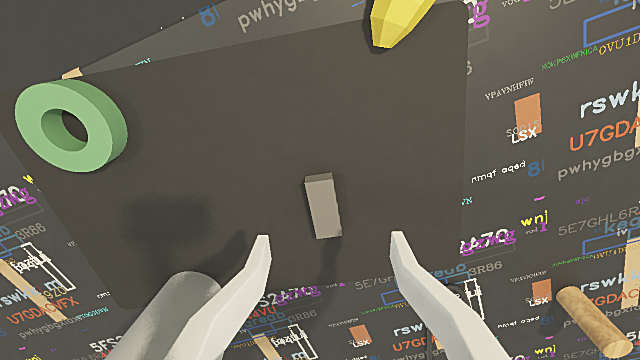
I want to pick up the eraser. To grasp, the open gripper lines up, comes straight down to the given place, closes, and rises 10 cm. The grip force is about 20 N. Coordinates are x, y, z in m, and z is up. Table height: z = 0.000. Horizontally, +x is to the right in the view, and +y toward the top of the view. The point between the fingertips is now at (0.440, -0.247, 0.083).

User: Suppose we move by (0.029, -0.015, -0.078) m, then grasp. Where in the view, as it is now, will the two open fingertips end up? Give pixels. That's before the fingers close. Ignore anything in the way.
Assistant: (319, 202) and (405, 200)

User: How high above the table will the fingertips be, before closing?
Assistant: 0.006 m

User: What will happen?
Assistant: A finger hits the eraser on the way in.

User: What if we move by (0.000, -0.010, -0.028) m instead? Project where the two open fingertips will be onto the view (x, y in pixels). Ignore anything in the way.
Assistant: (277, 232) and (381, 230)

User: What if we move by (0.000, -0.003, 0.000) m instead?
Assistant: (270, 251) and (390, 248)

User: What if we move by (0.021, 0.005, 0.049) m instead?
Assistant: (299, 311) and (462, 308)

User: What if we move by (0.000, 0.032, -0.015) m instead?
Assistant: (269, 189) and (391, 185)
